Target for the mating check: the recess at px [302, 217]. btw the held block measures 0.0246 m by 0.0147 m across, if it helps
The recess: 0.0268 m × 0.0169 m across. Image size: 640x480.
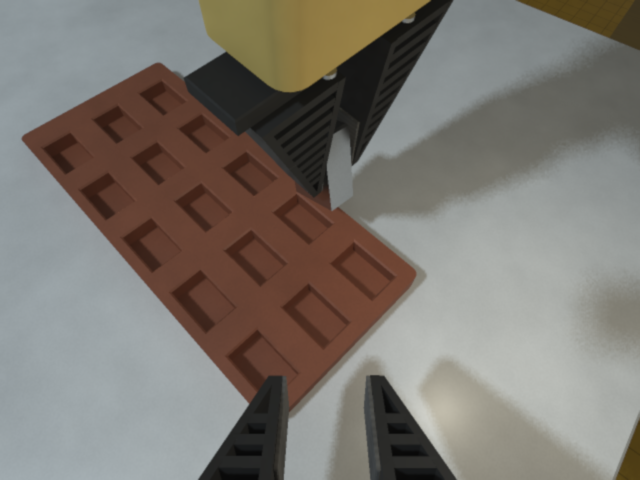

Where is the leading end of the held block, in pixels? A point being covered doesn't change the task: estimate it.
(324, 195)

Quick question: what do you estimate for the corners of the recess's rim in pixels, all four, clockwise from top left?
(273, 211), (296, 192), (332, 222), (308, 243)

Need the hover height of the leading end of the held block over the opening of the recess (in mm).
15.6 mm

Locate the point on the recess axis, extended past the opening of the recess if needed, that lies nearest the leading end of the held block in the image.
(301, 199)

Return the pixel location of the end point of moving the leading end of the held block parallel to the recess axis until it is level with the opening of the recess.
(323, 213)

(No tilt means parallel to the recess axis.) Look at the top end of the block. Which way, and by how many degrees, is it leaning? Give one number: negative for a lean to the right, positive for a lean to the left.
+6°

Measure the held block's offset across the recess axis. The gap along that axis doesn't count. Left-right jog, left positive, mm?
11.1 mm

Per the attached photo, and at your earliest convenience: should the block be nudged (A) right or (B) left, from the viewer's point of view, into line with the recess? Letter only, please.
B

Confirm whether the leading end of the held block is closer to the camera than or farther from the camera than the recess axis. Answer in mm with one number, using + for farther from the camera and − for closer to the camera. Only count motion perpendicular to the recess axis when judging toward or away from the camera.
2.4

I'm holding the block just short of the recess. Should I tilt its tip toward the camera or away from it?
Away from the camera.

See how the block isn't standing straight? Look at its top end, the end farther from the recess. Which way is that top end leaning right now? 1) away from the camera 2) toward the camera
1
